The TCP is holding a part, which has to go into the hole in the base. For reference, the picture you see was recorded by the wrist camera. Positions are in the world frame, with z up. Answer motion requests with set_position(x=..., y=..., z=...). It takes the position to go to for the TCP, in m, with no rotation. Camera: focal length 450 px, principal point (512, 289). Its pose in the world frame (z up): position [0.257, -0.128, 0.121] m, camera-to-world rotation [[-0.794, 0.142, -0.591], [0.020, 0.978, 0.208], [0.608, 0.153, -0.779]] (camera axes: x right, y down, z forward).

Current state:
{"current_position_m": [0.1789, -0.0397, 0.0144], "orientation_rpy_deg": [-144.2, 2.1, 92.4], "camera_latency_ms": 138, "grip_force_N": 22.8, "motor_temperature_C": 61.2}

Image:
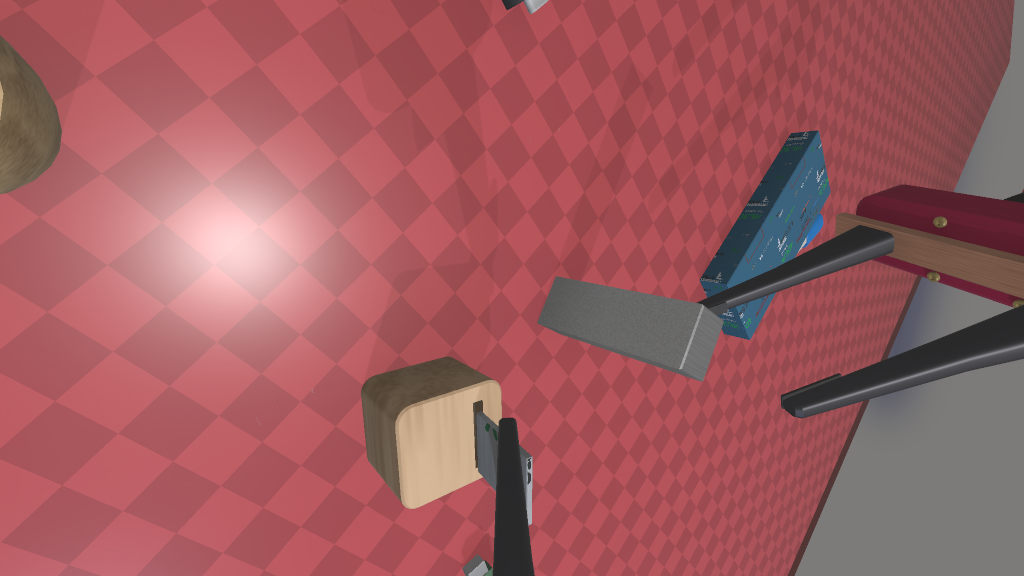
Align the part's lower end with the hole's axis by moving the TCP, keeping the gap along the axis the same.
set_position(x=0.1781, y=-0.0416, z=0.0144)

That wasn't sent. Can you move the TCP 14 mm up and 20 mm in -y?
set_position(x=0.1789, y=-0.0597, z=0.0284)
